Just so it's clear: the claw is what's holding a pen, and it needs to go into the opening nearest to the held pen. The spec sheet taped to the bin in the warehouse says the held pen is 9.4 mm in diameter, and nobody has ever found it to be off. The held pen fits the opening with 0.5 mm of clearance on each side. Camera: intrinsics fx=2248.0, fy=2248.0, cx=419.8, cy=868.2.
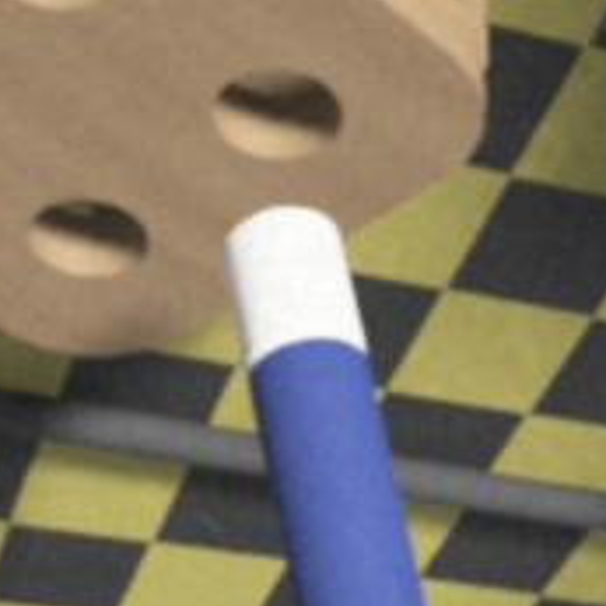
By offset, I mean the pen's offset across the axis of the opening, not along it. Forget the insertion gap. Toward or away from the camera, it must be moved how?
Toward the camera

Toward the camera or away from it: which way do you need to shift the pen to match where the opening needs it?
Toward

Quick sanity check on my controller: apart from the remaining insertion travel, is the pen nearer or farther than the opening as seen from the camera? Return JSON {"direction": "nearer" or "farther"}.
{"direction": "farther"}

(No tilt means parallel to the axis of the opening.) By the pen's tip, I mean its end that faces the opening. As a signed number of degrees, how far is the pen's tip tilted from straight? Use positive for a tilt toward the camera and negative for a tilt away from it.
-2°

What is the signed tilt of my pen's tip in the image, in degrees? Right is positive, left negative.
-11°
